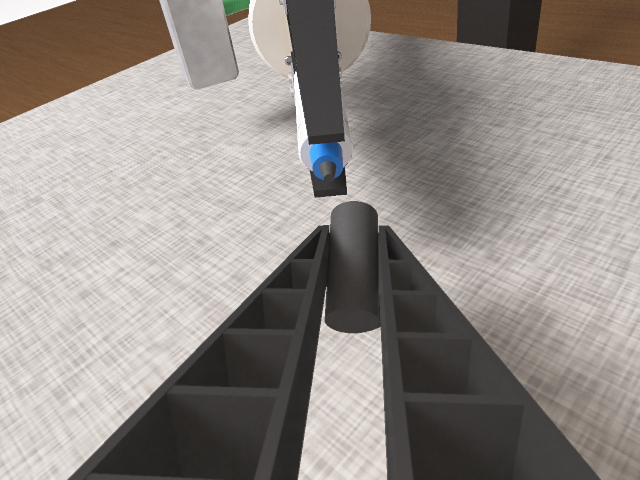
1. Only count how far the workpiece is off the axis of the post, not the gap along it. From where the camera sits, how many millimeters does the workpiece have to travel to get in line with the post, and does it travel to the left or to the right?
6.3 mm, to the left

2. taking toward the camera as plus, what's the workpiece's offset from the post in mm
-5.1 mm

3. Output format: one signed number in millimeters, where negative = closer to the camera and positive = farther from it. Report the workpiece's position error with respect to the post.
5.1

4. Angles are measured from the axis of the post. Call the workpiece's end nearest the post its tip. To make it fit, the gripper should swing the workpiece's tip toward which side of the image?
Left

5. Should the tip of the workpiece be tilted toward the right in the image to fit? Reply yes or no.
no

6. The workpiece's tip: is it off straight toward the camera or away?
Toward, by 8.5°.
